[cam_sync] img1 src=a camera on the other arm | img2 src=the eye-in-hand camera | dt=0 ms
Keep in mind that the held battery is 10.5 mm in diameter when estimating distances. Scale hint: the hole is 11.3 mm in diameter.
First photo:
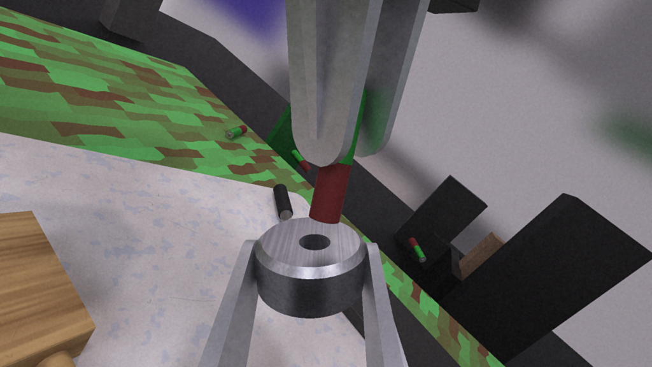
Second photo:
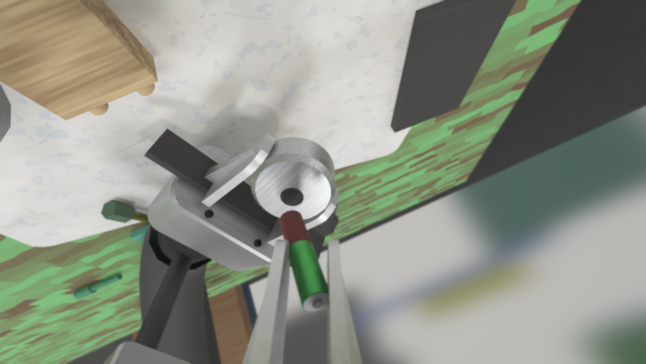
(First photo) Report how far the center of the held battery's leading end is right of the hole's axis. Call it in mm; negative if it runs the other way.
3
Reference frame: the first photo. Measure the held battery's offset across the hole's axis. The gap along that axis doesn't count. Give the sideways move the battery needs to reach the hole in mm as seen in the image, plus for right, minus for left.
-3 mm
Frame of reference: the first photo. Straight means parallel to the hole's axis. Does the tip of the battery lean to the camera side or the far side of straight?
It leans to the camera side, by 13°.
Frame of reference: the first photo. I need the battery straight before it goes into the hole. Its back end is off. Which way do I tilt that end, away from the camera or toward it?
Toward the camera.
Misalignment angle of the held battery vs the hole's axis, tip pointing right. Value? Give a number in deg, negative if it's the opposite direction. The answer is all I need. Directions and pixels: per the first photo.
-11
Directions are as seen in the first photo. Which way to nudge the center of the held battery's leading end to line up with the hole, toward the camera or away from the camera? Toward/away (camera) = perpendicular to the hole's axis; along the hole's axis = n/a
Away
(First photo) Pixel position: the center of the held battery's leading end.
[323, 219]
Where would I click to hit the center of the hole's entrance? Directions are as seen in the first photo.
[314, 241]
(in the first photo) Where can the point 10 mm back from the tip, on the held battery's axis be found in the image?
[329, 190]
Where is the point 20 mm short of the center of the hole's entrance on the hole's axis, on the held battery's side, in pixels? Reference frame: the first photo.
[315, 188]
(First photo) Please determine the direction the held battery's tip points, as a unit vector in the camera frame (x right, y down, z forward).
[-0.21, 0.97, 0.09]
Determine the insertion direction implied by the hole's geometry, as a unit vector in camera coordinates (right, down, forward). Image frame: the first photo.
[-0.03, 0.95, 0.33]
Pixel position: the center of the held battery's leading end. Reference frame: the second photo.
[290, 218]
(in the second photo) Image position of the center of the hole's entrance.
[292, 197]
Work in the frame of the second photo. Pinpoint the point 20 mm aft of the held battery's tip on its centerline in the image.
[300, 250]
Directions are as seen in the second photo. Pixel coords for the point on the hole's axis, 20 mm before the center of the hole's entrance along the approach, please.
[287, 227]
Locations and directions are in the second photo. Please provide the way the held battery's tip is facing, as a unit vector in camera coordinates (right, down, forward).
[-0.29, -0.54, 0.79]
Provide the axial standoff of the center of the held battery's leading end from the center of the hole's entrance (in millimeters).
10
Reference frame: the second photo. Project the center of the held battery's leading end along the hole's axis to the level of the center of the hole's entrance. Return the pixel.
[292, 204]
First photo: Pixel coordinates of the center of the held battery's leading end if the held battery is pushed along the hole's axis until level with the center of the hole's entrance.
[323, 246]
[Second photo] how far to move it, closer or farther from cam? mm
closer, 4 mm
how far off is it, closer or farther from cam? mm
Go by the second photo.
farther, 4 mm
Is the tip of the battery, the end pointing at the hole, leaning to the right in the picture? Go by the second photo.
No
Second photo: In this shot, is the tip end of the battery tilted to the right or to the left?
It's tilted to the left.
